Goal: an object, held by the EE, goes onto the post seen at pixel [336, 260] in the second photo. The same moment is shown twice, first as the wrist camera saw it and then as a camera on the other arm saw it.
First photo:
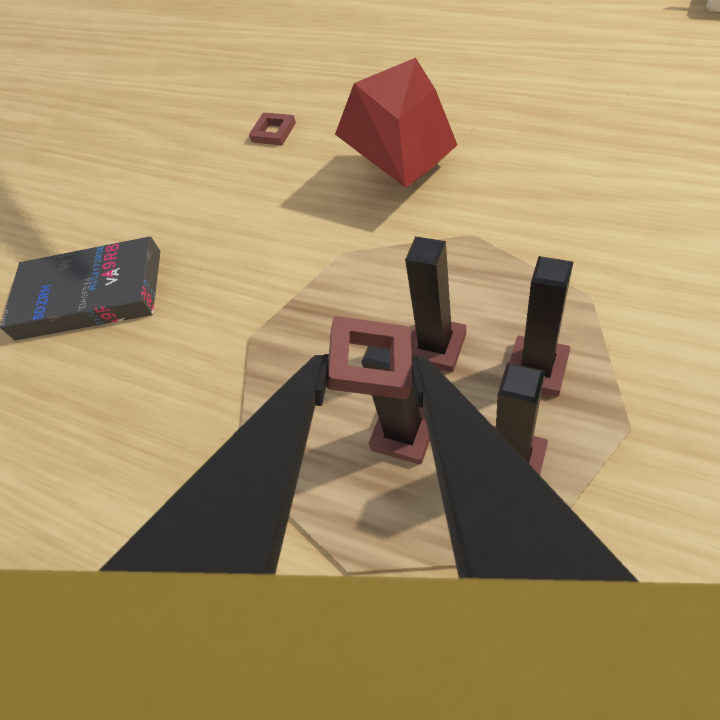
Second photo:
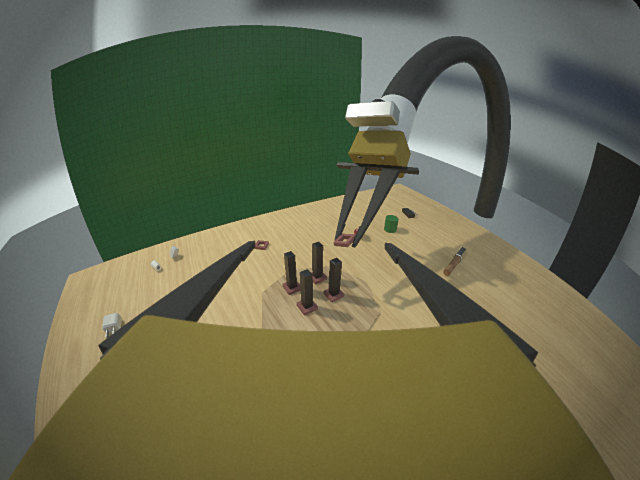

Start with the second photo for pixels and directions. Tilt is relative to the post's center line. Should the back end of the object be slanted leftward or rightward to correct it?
It should be slanted rightward.

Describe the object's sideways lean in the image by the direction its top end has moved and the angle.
Left, 21°

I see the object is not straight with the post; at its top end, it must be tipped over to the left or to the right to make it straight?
It must be tipped to the right.

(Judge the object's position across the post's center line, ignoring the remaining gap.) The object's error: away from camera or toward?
Away from the camera.

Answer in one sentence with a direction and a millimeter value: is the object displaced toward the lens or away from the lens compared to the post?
It is displaced 13 mm away from the lens.

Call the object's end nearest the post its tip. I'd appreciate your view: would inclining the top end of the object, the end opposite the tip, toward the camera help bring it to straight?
Yes

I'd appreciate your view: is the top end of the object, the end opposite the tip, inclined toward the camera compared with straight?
No

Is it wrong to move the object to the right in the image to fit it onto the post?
Yes

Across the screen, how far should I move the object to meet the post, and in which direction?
10 mm to the left

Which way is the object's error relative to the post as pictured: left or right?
Right

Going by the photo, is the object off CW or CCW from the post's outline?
It's off 20° CCW.

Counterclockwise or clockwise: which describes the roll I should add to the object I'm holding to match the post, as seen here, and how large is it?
Clockwise, 20°.

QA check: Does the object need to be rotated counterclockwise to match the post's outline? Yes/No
No
